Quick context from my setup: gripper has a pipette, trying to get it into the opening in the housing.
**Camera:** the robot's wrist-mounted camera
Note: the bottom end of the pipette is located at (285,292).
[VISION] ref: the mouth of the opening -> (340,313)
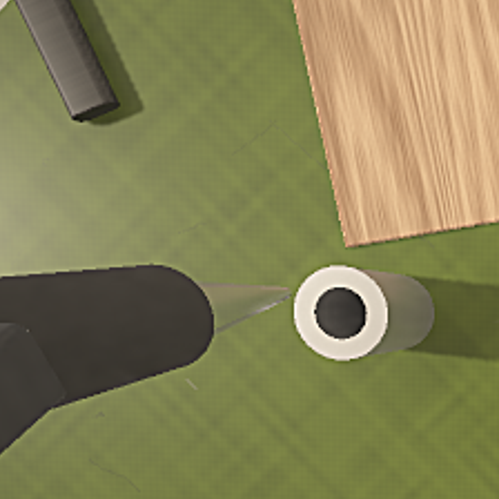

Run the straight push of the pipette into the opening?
No. Swing the pipette's back end 7° toward the top of the picture, pivoting on its tip. Move the pipette 4.1 mm toward the bottom of the picture. Then slide it straight in.
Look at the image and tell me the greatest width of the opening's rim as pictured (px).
54 px
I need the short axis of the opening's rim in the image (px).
51 px
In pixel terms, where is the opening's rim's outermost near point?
(367,313)
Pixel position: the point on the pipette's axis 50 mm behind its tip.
(82,333)
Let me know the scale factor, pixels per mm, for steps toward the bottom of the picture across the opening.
4.5
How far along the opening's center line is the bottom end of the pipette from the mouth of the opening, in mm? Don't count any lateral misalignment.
24.8 mm
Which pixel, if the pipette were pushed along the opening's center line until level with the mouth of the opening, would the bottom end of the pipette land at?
(340,295)
